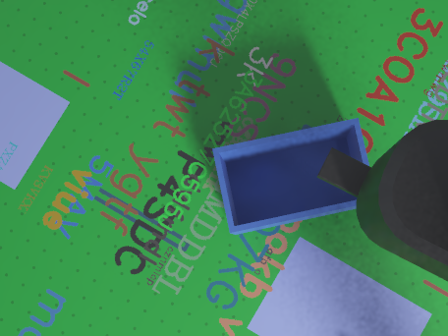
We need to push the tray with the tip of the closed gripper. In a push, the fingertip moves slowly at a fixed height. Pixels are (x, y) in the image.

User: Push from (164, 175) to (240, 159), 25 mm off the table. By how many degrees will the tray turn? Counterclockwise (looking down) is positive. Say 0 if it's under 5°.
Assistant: -10
